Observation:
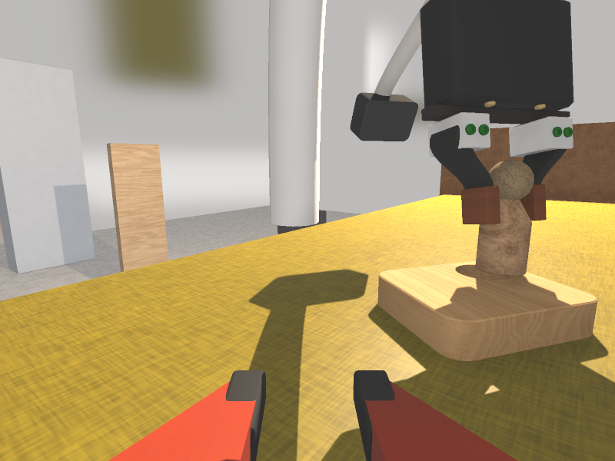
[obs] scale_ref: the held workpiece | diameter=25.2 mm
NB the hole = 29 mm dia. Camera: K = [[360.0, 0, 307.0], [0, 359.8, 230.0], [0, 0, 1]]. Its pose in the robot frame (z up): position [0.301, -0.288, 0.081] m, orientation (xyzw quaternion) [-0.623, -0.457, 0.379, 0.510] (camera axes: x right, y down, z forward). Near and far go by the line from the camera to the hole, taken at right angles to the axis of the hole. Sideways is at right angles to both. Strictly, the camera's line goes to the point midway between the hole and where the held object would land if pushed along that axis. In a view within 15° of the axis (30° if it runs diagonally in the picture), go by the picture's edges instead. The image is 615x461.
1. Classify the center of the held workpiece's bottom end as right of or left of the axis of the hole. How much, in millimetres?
Right, 8.6 mm

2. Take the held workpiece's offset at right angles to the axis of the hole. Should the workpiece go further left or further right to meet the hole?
left

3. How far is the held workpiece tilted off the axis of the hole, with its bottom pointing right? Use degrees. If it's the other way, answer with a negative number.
0

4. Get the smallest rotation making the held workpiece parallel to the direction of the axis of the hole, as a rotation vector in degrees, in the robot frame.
[2, 2, 0]

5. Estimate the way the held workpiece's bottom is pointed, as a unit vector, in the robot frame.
[0.03, -0.04, -1.00]

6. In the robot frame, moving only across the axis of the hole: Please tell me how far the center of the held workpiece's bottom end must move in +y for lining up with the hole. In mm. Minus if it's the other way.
-6.4

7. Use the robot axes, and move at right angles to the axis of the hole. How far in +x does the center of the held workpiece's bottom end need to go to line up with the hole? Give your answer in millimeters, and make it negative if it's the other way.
-5.8

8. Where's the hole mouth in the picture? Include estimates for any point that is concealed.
(482, 271)

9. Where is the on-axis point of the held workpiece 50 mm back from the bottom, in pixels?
(509, 180)

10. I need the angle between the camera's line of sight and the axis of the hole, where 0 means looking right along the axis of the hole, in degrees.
74°

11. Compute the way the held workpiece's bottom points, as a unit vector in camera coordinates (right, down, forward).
[-0.02, 0.99, 0.15]

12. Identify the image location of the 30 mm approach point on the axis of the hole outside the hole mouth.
(487, 220)

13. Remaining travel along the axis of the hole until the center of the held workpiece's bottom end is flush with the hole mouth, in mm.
2.2 mm

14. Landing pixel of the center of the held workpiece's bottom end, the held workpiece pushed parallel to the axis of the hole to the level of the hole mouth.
(499, 273)
